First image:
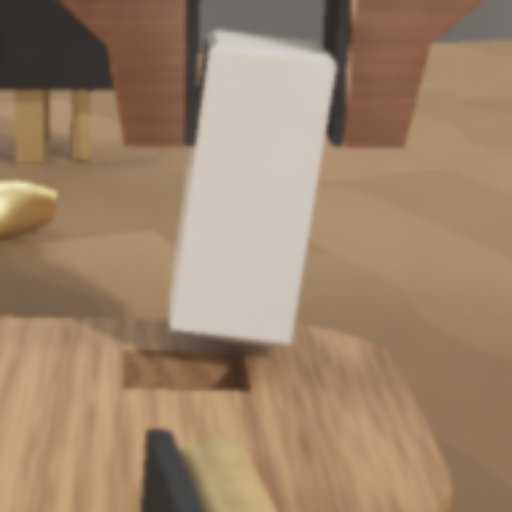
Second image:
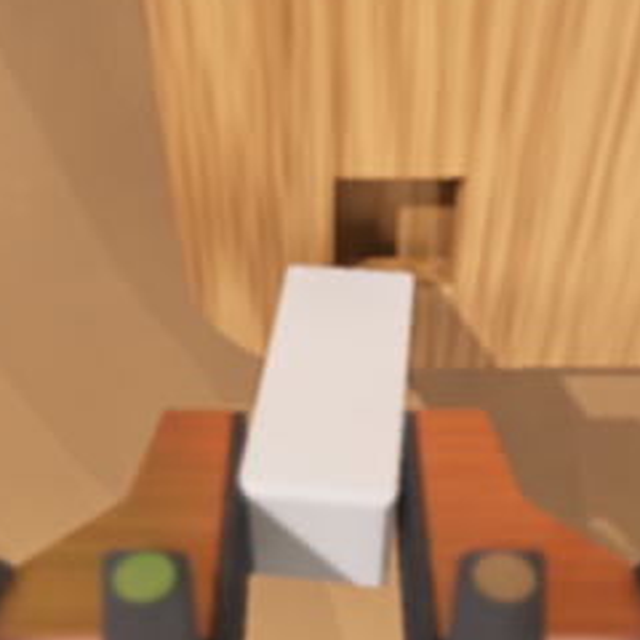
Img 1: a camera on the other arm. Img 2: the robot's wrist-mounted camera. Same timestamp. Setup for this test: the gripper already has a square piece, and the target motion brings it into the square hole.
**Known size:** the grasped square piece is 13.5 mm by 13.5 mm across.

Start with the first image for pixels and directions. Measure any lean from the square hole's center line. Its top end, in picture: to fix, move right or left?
left
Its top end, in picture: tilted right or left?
right
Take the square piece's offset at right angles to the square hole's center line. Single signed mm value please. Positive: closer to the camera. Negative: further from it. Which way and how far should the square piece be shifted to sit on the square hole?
9
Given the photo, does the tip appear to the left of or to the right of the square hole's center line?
Right
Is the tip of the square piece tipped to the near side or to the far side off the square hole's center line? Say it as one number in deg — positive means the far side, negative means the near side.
-1
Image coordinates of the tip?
(226, 326)
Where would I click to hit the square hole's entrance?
(184, 369)
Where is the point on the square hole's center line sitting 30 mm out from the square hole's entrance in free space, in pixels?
(191, 103)
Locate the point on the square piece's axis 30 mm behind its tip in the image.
(265, 69)
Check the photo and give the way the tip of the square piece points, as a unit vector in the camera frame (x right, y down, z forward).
[-0.10, 0.95, 0.29]
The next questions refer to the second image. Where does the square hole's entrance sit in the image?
(396, 234)
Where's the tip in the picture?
(350, 314)
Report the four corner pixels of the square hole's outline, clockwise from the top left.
(333, 177), (466, 176), (454, 285), (333, 286)
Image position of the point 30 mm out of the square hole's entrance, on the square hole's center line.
(415, 427)
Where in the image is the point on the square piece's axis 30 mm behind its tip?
(320, 516)
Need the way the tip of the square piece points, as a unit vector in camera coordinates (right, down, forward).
[0.11, -0.73, 0.68]
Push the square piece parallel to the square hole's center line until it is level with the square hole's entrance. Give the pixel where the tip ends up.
(349, 302)
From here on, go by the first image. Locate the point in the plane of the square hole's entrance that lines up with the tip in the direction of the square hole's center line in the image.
(226, 345)
